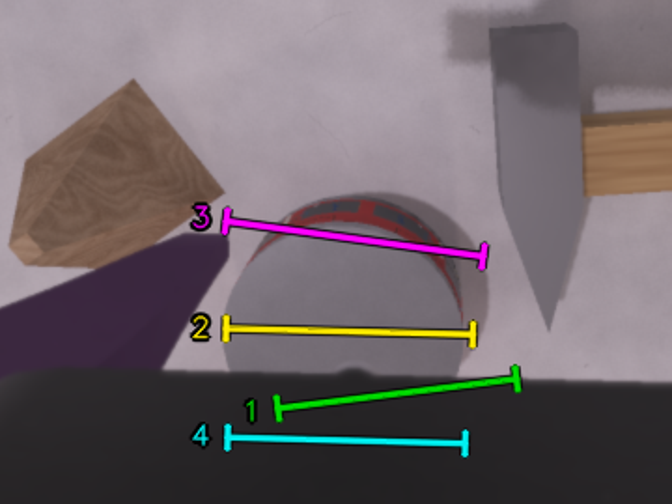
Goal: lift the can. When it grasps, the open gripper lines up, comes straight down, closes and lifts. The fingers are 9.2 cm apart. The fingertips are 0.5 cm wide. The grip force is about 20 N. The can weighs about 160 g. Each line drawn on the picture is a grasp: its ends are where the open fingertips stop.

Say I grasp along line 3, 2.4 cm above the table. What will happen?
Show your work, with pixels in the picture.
Open fingertips: (226, 221) and (483, 256)
Way in: clear.
The fingers overlap it by 1.1 cm from their tips.
They meet a corner or a slope.
That's too steep for friction to hold.
Answer: It slips out as the fingers close.
